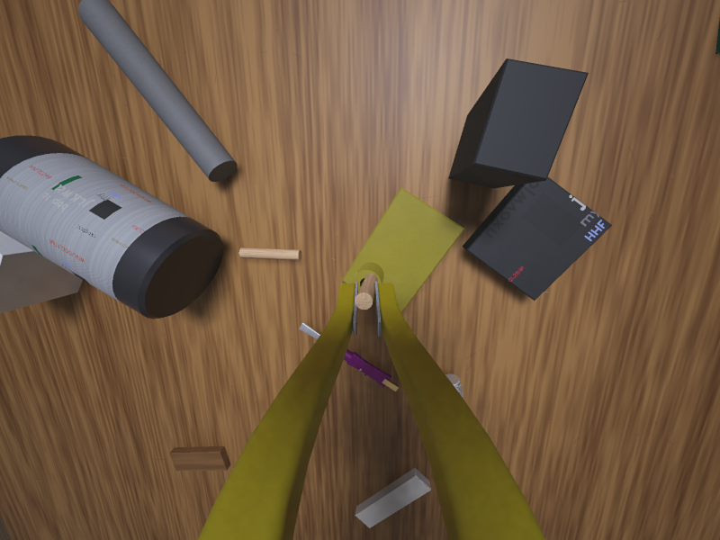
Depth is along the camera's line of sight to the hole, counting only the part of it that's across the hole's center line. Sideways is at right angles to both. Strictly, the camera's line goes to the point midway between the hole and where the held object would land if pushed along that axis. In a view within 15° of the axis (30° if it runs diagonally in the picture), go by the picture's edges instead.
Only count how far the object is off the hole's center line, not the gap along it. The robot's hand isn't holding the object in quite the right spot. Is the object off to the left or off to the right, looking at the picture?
It's off to the right.
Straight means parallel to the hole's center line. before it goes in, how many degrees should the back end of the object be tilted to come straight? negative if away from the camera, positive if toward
-5°
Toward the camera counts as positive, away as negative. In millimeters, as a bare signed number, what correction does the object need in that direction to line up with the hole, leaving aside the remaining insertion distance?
-3
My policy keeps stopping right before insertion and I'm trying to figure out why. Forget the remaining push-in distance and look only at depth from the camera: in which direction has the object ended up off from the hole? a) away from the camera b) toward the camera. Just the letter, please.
b
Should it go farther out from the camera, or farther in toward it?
Farther out from the camera, 3 mm.
